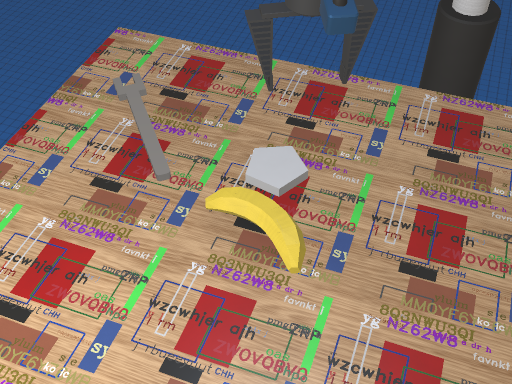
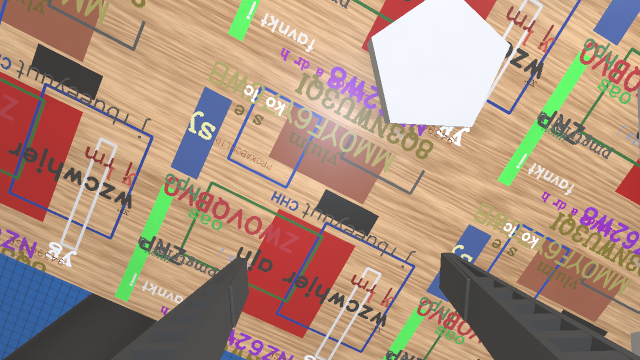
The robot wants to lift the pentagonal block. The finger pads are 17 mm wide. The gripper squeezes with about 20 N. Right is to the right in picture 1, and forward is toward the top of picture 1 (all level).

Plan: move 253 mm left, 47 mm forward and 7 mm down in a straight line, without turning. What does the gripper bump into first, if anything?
Nothing
